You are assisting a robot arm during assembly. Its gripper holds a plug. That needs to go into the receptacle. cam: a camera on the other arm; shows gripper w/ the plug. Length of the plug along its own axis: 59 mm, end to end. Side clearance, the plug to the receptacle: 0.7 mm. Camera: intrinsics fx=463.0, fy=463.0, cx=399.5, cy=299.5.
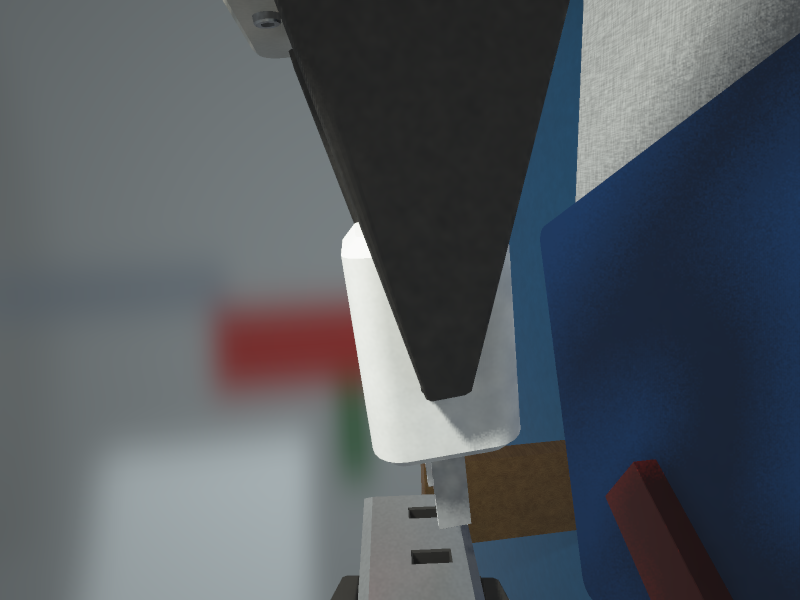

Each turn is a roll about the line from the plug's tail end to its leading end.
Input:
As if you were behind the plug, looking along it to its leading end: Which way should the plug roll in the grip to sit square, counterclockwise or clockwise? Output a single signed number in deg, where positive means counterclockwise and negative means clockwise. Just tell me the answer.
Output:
3
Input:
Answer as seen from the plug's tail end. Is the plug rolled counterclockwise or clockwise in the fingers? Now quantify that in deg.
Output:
Clockwise, 3 degrees
